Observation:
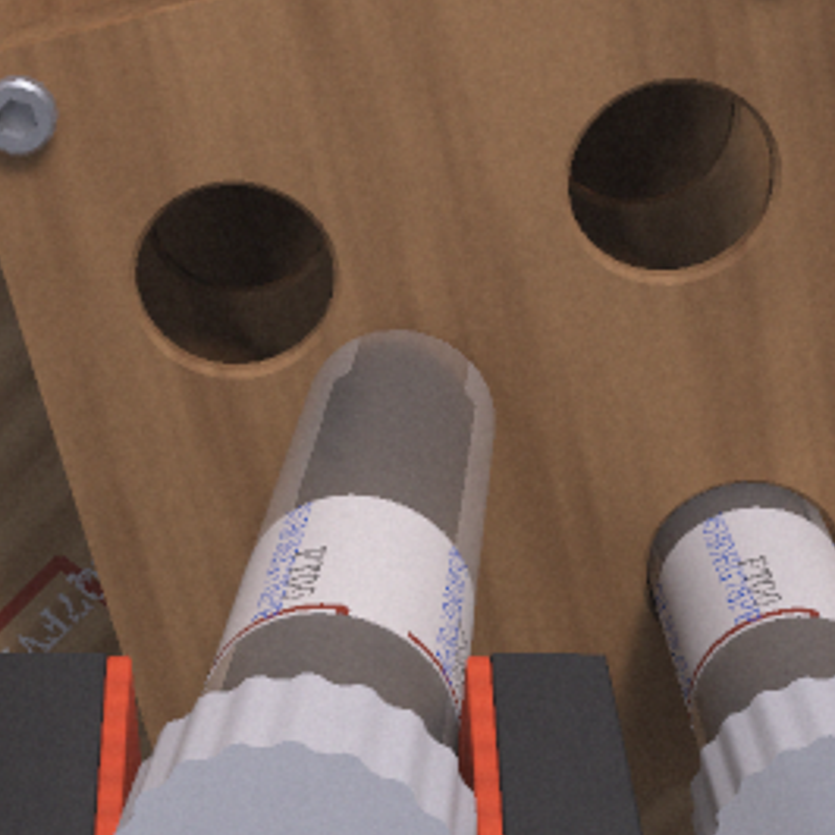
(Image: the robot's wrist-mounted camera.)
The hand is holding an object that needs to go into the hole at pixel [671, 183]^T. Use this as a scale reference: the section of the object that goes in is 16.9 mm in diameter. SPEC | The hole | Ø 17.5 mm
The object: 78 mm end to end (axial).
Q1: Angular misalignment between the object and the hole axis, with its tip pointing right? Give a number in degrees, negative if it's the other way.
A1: 6
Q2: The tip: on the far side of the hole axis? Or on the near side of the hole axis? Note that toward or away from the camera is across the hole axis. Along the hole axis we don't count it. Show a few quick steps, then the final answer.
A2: Tip at [400, 416], hole at [671, 183]
Gap along the axis ≈ 1.2 mm
Pushed straight in, it lands at [399, 410]
Its miss has a component of 151.9 px to the far side
Scale that way ≈ 10.56 px/mm
Offset = 151.9 / 10.56 = 14.4 mm
=> far side
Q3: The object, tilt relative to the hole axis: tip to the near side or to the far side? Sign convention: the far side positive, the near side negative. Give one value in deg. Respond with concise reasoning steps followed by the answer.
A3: Tip at [400, 416]
50 mm back along its center line: [340, 677]
If it were straight, that would be at [429, 723]
The difference has a component of 61.5 px to the near side
At about 12.73 px/mm, that's 61.5 / 12.73 = 4.8 mm
Its tail end leans asin(4.8 / 50) = 6° that way, so its tip points to the far side
=> 6
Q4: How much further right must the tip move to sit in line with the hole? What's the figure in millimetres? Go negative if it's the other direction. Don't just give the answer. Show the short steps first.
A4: Tip at [400, 416], hole at [671, 183]
Gap along the axis ≈ 1.2 mm
Pushed straight in, it lands at [399, 410]
Its miss has a component of 320.2 px left
Scale that way ≈ 11.53 px/mm
Offset = 320.2 / 11.53 = 27.8 mm
=> 27.8
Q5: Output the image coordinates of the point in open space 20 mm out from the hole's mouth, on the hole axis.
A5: [711, 266]
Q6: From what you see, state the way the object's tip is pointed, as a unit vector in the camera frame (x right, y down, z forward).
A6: [0.15, -0.33, 0.93]
